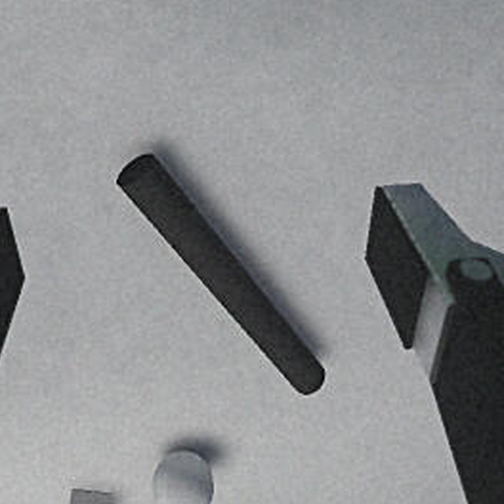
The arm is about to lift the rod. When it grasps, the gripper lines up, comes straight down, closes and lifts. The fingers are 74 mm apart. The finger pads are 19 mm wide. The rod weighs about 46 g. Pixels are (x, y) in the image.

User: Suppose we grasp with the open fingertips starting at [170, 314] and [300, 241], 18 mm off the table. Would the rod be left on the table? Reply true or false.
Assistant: true
